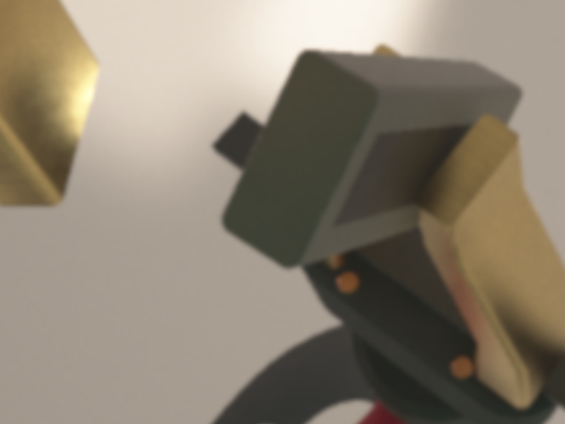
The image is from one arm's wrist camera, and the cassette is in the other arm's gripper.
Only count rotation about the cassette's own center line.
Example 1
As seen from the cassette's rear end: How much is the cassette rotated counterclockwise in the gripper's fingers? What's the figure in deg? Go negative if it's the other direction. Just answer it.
-4.8
